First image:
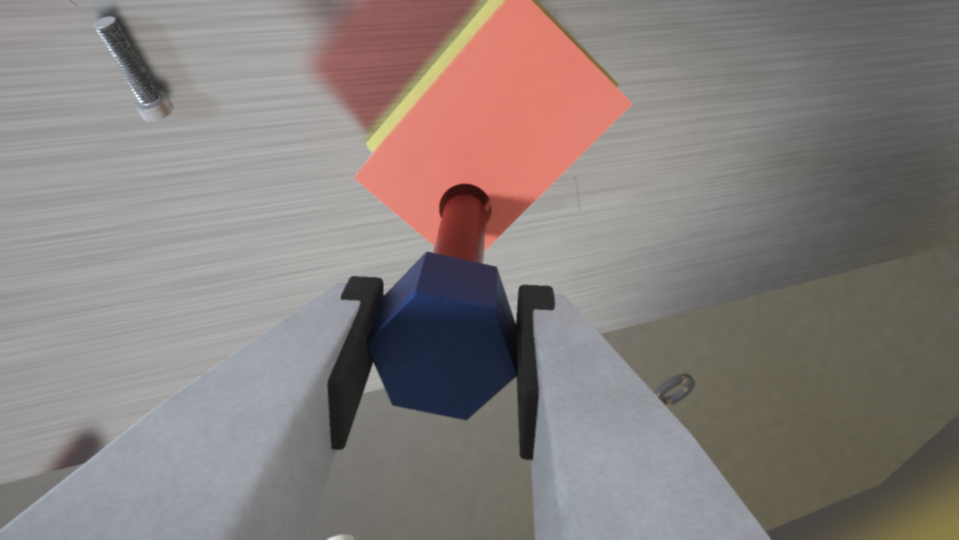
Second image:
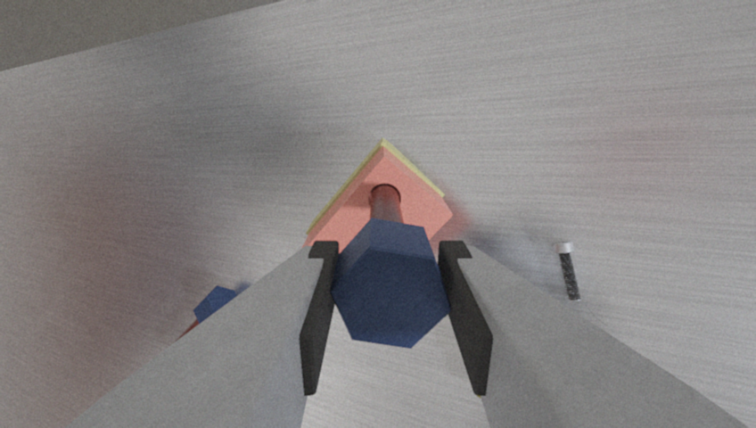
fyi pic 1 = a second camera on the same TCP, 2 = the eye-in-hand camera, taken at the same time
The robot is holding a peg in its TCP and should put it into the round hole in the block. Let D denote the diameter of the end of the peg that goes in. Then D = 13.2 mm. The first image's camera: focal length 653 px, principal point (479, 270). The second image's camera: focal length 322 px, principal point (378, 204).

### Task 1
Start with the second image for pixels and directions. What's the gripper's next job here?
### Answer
It's lined up and straight, so slide it straight in.
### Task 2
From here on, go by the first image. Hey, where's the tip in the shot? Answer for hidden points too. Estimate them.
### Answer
(464, 214)
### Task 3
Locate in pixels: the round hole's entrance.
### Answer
(465, 209)
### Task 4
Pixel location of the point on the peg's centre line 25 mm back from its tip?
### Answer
(460, 244)
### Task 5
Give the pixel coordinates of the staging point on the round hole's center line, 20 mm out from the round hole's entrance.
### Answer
(461, 231)
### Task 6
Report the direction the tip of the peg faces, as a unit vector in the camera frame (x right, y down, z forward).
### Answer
[0.03, -0.40, 0.91]
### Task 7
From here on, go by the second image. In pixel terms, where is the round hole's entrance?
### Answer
(384, 199)
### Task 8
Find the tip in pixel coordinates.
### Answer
(384, 198)
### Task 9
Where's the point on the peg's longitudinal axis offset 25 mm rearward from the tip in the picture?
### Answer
(385, 216)
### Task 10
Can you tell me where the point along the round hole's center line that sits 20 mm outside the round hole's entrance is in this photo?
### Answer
(385, 212)
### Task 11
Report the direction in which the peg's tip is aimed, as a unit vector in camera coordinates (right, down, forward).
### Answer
[0.00, -0.31, 0.95]
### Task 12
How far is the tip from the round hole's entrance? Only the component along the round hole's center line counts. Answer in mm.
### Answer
2.0 mm
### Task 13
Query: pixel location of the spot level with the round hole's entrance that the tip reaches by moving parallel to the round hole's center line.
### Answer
(384, 197)
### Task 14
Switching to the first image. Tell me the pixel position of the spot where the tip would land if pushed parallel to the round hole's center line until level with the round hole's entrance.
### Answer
(465, 212)
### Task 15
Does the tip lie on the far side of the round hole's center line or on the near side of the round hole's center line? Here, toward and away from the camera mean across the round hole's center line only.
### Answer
Far side
